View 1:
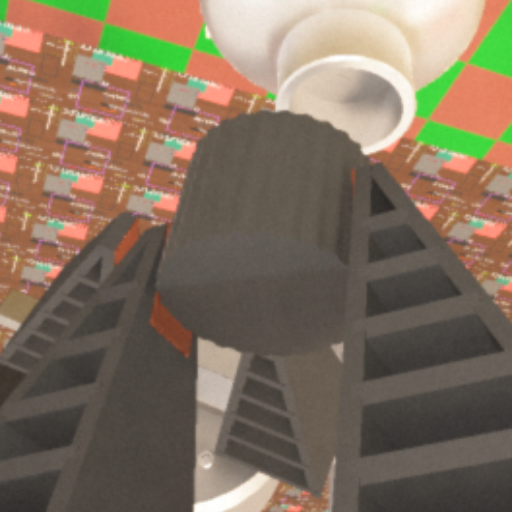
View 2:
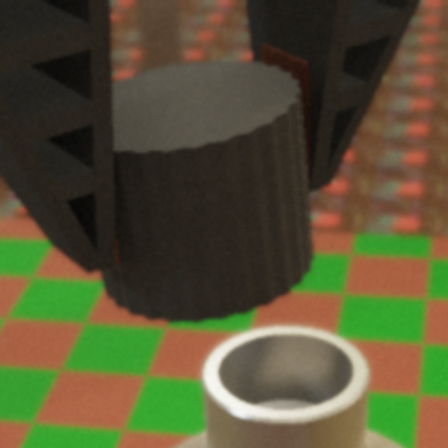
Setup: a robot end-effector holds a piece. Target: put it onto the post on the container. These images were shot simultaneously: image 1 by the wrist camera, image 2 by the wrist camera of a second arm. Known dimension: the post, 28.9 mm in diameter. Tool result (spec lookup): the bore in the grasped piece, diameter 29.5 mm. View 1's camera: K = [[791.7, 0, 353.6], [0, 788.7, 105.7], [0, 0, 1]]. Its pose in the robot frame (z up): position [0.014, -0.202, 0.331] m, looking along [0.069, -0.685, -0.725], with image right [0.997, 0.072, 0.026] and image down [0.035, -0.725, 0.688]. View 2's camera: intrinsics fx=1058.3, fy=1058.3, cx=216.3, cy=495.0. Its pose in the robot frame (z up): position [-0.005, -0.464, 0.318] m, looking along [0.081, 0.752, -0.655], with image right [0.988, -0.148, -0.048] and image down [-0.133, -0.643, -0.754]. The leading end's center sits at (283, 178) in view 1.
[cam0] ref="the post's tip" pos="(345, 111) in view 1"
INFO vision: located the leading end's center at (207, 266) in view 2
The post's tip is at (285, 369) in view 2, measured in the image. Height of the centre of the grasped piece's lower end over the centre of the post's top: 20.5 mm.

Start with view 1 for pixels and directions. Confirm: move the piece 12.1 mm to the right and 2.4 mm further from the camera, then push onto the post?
Not yet. Swing the piece's rear end 5° to the right, pivoting on its leading end. Then make that move, and guide it straight on.
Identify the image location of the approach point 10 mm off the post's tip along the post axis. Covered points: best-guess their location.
(346, 146)
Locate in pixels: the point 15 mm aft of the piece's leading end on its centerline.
(272, 242)
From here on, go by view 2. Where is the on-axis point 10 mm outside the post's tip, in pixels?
(284, 320)
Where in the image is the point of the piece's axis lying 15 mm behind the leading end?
(194, 177)
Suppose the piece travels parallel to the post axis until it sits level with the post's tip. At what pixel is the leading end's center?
(214, 372)
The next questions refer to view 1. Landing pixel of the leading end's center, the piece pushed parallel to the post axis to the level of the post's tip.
(286, 102)
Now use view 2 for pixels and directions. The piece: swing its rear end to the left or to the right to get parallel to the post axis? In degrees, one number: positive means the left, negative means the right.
-5
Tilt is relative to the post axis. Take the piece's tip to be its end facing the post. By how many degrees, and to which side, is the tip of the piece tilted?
5° to the right
